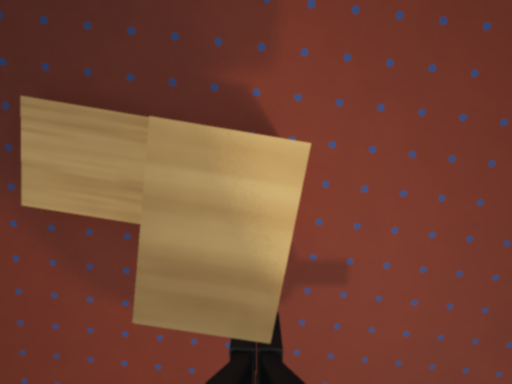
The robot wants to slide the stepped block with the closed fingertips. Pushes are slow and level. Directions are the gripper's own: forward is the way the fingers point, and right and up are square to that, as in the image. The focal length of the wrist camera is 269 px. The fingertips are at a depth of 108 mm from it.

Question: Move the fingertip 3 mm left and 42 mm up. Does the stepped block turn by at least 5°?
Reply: Yes.
